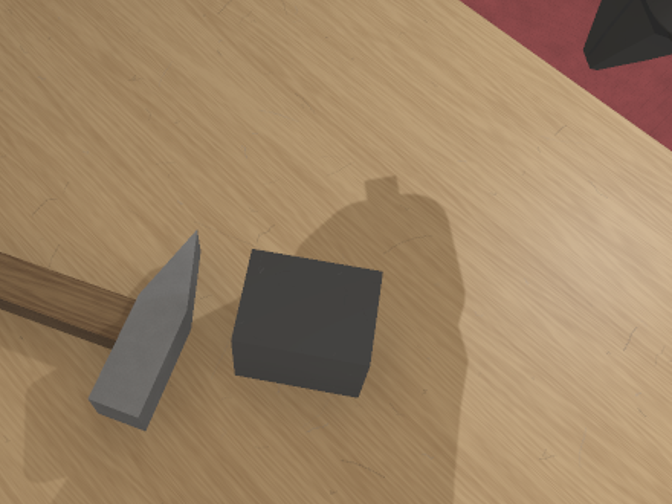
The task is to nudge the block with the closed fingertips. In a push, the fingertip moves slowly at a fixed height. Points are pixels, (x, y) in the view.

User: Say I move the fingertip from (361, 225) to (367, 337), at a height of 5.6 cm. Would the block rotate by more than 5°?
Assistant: Yes.
